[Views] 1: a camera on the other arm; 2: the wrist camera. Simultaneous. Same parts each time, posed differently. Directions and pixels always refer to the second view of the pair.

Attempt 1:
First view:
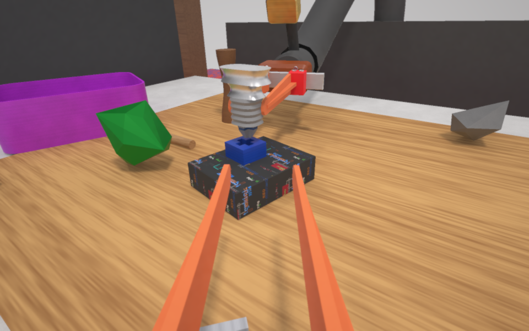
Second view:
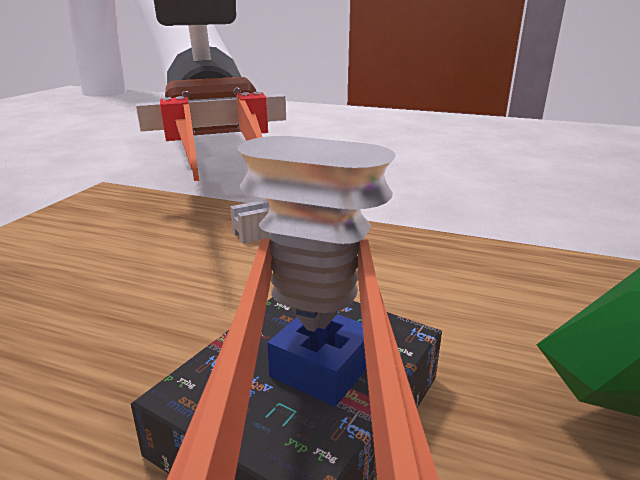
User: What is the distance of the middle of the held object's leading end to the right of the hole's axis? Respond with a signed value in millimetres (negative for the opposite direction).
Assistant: -2.5
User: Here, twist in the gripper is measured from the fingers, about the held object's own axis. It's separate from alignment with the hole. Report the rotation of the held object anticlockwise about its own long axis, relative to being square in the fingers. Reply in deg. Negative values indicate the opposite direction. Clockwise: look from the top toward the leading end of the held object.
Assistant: -19
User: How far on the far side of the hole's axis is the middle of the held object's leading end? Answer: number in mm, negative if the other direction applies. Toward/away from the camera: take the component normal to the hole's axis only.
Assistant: -0.9
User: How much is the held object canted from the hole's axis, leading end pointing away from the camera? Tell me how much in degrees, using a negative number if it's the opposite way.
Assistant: 0
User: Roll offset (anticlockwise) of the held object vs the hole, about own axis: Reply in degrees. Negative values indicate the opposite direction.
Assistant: 12

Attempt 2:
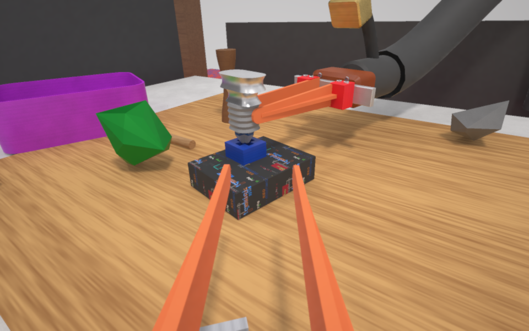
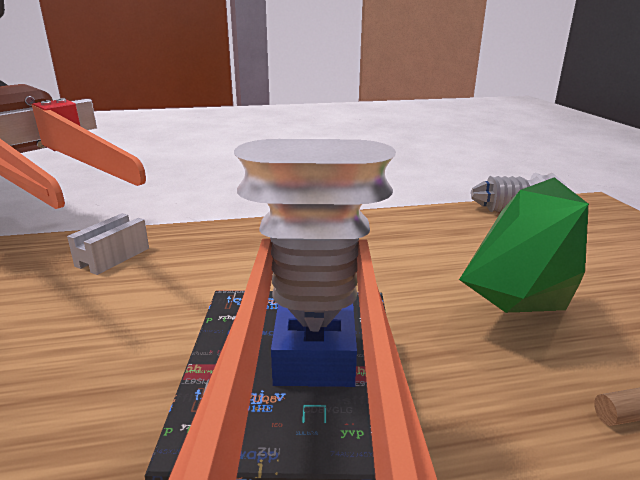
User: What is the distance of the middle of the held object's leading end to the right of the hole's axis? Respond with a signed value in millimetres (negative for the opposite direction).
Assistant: 0.0
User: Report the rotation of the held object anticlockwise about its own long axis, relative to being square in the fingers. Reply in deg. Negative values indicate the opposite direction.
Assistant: 0
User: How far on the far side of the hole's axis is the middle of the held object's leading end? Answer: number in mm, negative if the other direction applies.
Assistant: 0.0
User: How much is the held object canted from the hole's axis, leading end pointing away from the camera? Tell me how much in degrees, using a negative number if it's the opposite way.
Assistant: 0
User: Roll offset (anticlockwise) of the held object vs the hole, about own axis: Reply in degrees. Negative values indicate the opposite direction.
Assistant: 0
